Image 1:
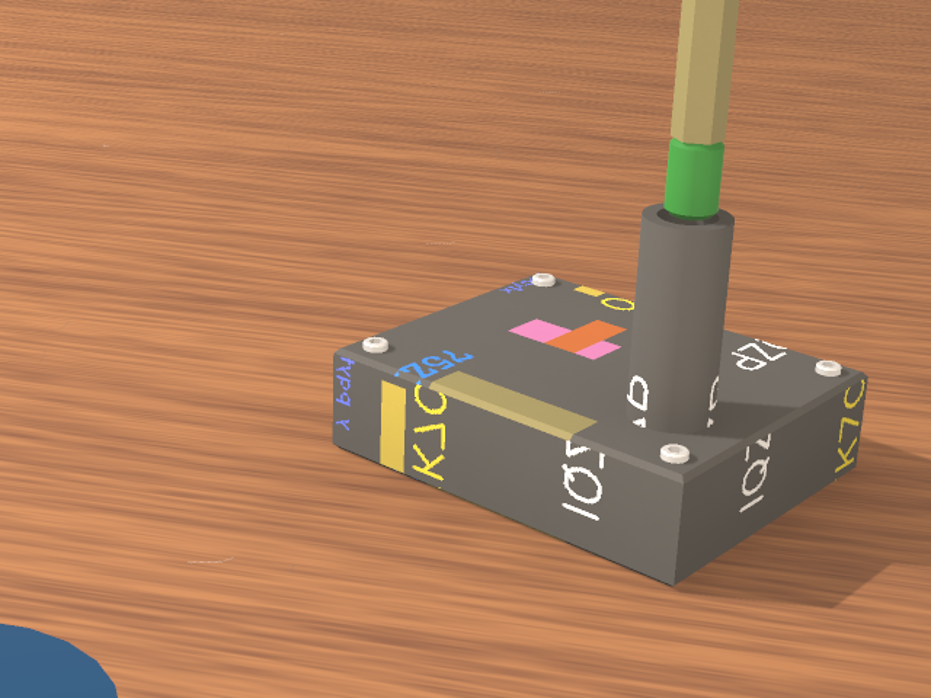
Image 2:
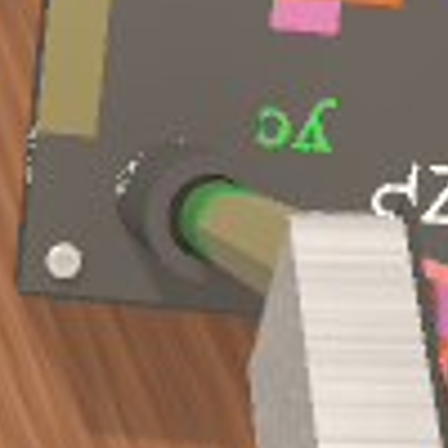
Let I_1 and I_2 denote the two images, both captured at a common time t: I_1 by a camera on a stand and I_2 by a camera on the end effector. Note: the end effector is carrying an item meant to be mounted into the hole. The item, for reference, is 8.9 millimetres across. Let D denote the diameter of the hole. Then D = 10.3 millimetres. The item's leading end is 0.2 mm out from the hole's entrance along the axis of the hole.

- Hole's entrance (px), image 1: (688, 215)
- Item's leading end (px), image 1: (690, 214)
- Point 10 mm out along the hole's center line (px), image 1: (693, 157)
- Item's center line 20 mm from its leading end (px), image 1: (701, 95)
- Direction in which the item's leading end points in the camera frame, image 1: [-0.04, 0.93, 0.37]
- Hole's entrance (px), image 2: (210, 218)
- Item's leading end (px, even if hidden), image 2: (217, 218)
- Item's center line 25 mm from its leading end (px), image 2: (254, 237)
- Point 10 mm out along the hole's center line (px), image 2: (224, 225)
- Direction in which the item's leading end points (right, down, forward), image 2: [0.00, -0.08, 1.00]
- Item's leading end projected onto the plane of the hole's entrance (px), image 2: (216, 218)
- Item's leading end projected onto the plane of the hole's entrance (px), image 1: (690, 215)
